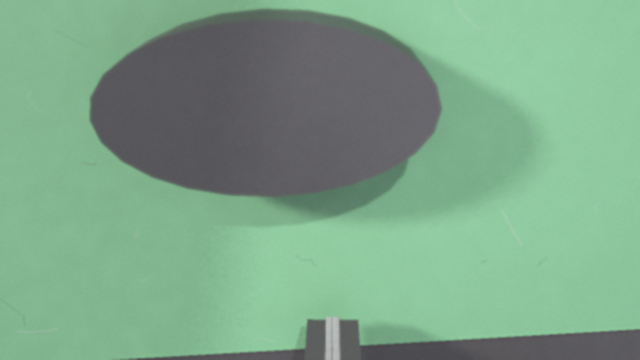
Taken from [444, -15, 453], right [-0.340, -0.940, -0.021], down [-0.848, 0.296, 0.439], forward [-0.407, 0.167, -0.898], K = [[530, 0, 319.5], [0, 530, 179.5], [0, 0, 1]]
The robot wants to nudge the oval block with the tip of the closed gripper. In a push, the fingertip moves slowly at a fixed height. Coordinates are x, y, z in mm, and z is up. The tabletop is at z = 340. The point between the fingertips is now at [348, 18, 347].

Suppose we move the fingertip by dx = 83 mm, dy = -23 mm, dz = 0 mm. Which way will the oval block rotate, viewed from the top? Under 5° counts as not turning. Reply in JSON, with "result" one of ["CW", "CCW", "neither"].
{"result": "CCW"}

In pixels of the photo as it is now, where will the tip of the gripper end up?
[305, 11]

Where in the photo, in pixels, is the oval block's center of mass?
[267, 104]

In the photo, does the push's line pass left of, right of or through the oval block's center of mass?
Right of it
